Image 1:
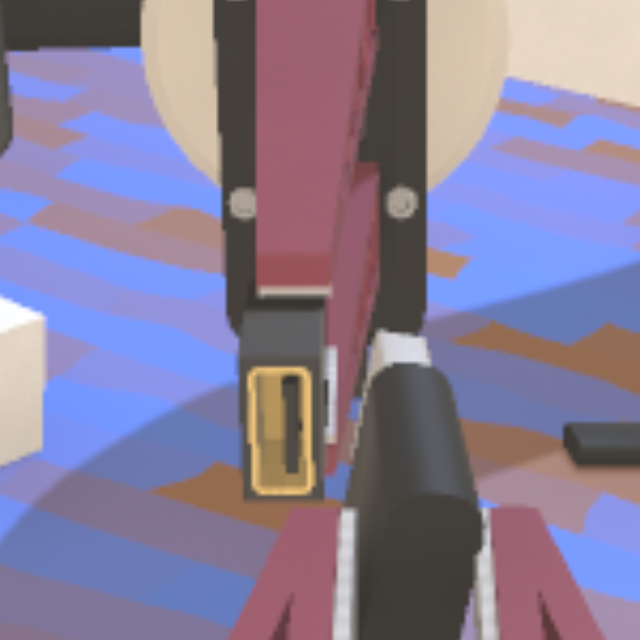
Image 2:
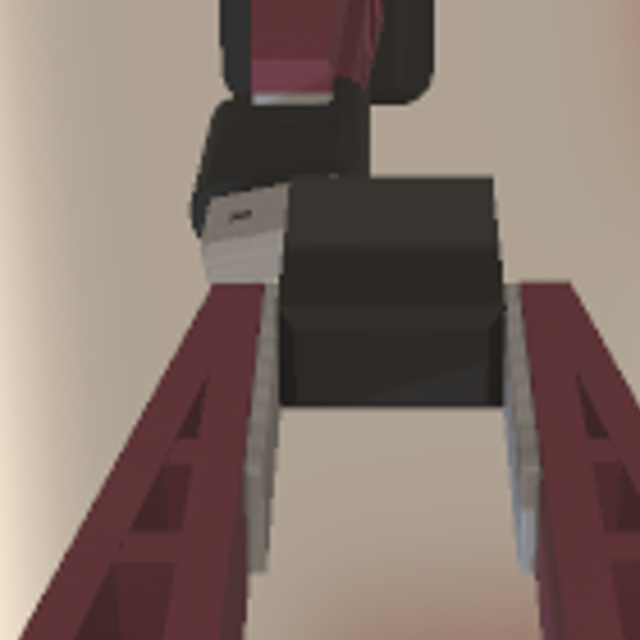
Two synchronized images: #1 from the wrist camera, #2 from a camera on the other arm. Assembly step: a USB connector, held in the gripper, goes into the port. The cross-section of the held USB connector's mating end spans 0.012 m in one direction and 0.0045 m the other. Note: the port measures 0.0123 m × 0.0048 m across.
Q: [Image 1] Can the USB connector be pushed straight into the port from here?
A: Not yet. Swing the USB connector's rear end 3.3° left, pivoting on its tip. Twist it 11.5° counterclockwise, as seen from its rear end. Move the USB connector 9.8 mm left and 11.0 mm farther from the camera. Then push it straight in.
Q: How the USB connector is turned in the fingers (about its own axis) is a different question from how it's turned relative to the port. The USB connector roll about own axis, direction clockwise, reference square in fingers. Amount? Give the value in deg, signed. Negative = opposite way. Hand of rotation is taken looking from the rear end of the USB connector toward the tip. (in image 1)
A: 11.9
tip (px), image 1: (388, 395)
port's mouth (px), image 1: (281, 431)
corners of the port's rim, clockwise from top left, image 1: (254, 373), (303, 373), (306, 488), (258, 488)
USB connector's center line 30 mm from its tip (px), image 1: (413, 548)
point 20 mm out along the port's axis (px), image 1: (271, 521)
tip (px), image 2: (271, 257)
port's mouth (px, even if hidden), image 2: (391, 221)
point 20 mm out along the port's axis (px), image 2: (390, 125)
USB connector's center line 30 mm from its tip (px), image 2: (287, 144)
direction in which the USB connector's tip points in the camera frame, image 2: [-0.02, 0.42, -0.91]
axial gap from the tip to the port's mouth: 15.9 mm
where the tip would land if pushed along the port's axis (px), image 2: (262, 341)
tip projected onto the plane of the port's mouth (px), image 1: (387, 331)
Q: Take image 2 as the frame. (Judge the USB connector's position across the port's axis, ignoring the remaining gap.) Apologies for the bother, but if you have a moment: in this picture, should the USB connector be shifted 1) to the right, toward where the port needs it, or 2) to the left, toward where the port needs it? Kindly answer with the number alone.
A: 1
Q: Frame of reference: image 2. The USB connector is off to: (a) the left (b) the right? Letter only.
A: a
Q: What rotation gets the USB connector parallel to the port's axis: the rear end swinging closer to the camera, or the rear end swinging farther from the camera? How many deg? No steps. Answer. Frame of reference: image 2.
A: closer, 3.3°
